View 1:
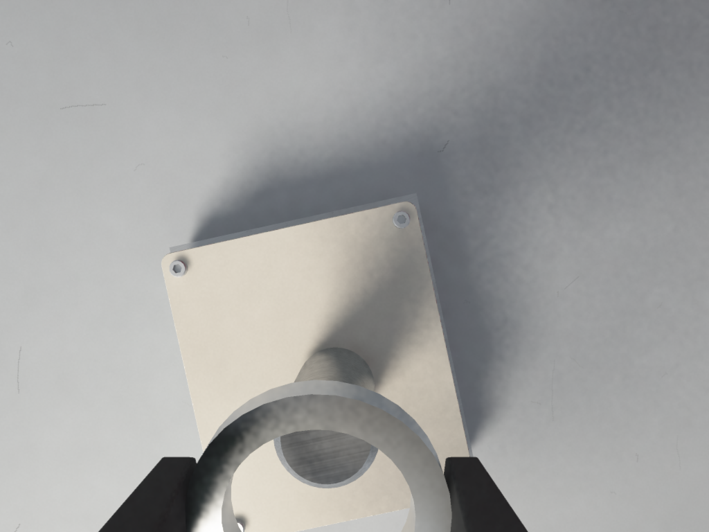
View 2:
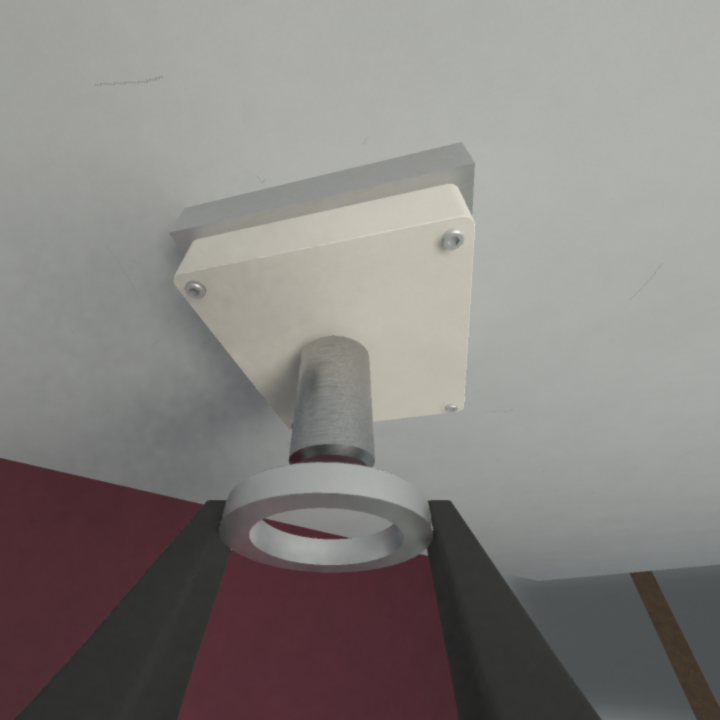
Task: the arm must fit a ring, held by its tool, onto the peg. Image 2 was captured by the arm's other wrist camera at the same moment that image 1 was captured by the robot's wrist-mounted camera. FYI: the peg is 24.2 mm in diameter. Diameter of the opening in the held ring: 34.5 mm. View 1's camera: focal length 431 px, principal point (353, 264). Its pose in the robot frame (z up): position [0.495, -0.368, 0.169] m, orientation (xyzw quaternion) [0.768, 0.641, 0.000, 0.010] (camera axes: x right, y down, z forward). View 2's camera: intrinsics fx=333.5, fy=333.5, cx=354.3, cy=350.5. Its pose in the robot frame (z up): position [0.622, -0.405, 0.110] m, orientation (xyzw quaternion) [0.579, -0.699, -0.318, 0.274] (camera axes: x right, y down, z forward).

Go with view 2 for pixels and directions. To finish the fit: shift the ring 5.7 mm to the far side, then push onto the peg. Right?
Not yet. Swing the ring's tail end 7.7 deg to the far side, pivoting on its leading end. Then make that move, and guide it straight on.
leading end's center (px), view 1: (321, 496)
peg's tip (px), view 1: (325, 439)
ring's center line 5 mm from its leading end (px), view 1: (319, 515)
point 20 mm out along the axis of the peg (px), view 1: (317, 487)
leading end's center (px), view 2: (328, 513)
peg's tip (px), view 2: (331, 469)
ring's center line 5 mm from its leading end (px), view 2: (327, 535)
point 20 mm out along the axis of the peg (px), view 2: (329, 552)
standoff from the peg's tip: 12.7 mm
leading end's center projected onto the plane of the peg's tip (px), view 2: (330, 461)
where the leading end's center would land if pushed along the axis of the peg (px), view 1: (326, 464)
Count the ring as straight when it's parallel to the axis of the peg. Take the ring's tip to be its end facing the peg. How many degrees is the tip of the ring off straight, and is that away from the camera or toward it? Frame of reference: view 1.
7.5°, toward the camera
